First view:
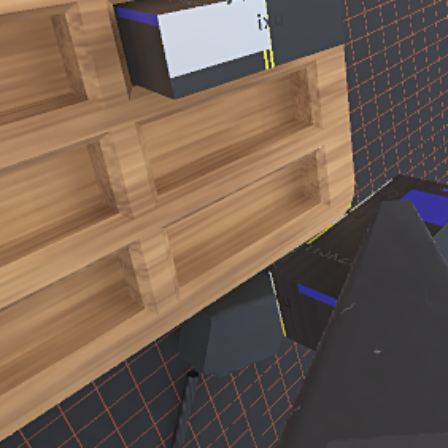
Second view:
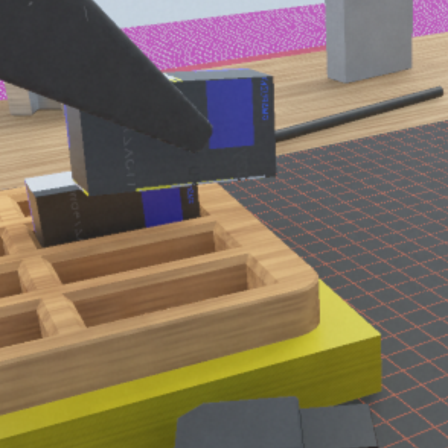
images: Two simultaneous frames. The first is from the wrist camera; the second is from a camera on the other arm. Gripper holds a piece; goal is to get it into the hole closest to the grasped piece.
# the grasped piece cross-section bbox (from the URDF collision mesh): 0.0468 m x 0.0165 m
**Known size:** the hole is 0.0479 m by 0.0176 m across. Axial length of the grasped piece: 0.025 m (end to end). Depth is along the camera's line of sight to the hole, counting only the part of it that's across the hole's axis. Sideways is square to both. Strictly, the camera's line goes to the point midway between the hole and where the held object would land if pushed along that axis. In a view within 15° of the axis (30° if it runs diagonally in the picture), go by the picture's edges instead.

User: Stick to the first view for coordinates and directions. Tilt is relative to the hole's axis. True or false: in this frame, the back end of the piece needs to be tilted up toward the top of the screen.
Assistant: False
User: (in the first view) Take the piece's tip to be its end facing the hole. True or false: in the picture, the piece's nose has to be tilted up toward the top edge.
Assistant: True
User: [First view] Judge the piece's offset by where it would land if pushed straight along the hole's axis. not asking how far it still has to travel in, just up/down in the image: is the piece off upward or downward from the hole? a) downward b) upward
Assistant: b
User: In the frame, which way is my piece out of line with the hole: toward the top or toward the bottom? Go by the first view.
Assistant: top
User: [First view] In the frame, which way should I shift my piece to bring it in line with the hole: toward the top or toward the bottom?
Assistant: bottom
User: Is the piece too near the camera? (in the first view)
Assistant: No
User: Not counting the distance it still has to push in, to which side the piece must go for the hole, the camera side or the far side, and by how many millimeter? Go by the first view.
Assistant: To the camera side, 3 mm.
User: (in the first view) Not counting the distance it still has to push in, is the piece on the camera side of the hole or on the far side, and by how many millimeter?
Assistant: On the far side, 3 mm.
